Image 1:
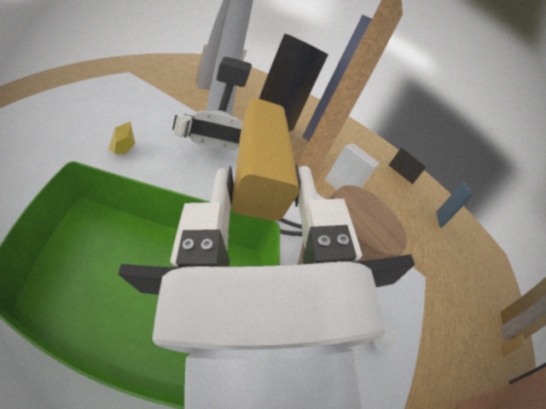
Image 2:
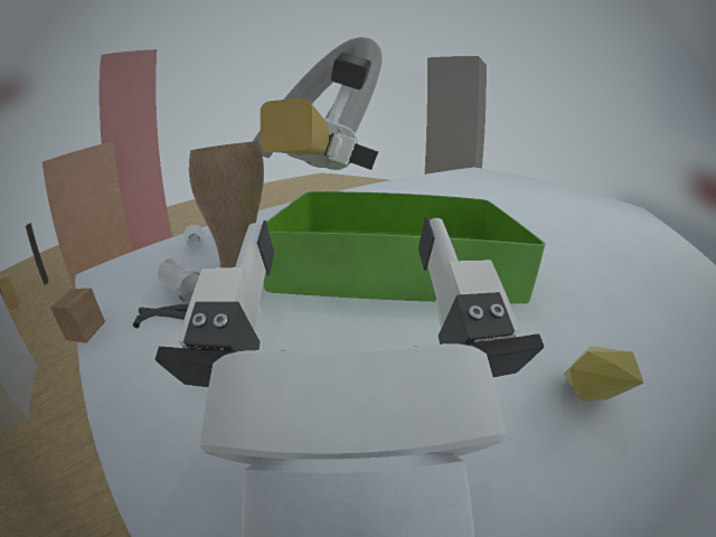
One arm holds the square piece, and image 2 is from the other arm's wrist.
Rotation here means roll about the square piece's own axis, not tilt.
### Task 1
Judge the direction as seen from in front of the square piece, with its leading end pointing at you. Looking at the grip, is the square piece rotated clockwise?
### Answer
No
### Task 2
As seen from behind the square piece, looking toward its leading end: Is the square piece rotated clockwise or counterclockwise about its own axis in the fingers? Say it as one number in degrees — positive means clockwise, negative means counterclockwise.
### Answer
20
